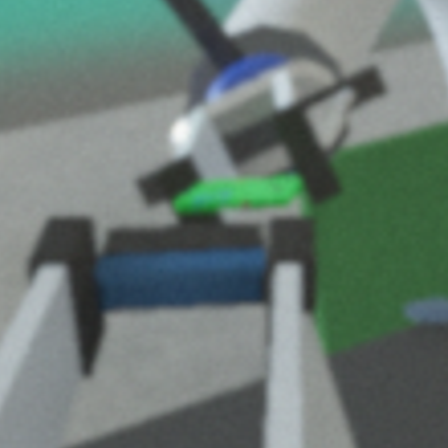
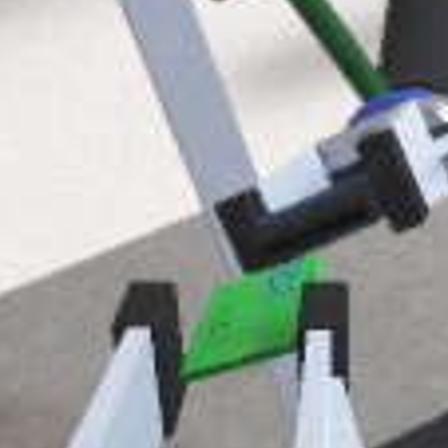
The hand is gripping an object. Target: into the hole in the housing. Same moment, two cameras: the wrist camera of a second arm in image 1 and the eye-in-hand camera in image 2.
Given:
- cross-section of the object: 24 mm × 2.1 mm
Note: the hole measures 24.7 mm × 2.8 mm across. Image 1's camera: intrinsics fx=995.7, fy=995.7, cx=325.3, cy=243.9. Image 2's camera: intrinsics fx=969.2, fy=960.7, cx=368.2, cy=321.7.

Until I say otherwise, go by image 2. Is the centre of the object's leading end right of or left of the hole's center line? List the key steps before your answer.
Leading end at (269, 273), hole at (314, 232)
Gap along the axis ≈ 19.4 mm
Pushed straight in, it lands at (277, 247)
Its miss has a component of 32.2 px left
Scale that way ≈ 4.52 px/mm
Offset = 32.2 / 4.52 = 7.1 mm
Answer: left

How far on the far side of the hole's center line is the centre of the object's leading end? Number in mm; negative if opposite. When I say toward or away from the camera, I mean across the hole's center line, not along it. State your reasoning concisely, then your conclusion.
Image 2: leading end at (269, 273), hole at (314, 232)
Image 1: leading end at (231, 204), hole at (186, 241)
Let g be the gap along the axis, d the offset away from image 2's camera, and s the offset to the right in image 2
s ≈ -7.1 mm
In image 2 it looks 10.0 mm out along the axis: 0.27 g + 0.96 d + 0.06 s = 10.0
In image 1 it looks 8.3 mm out along the axis: 0.36 g - 0.64 d - 0.68 s = 8.3
Solving: g = 19.3 mm, d = 5.4 mm
Answer: 5.4

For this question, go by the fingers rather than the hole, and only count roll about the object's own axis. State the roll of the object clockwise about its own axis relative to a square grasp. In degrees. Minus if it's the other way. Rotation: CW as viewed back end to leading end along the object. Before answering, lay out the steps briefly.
Across its leading end, its midline runs from (217, 289) to (322, 256)
Square in the fingers, that would run from (211, 269) to (327, 276)
So it's rolled about 23° counterclockwise
Answer: -23

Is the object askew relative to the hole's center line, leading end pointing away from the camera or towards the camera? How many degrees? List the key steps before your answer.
If it were straight, the object would be seen about 19° from end-on
It's seen about 33° from end-on
Its back end leans 33 - 19 = 14° away from the camera, so its leading end points towards the camera
Answer: towards, 14°
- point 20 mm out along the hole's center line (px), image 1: (188, 207)
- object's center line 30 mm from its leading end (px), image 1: (253, 184)
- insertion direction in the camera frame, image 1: [0.10, 0.36, -0.93]
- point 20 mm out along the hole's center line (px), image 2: (309, 258)
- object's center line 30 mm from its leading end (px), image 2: (237, 358)
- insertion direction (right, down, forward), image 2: [0.00, -0.35, 0.94]
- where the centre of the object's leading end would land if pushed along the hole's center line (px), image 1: (233, 237)
